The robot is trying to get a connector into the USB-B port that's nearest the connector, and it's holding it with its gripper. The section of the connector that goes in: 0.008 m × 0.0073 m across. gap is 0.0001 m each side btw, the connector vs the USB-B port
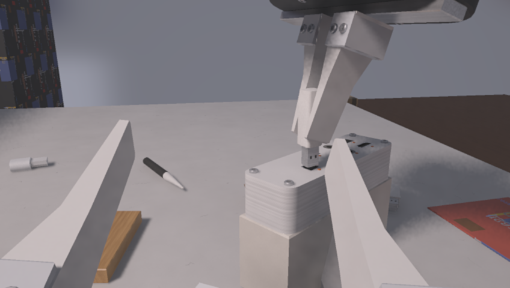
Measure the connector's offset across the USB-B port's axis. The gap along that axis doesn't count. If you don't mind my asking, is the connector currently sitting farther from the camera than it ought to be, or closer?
closer
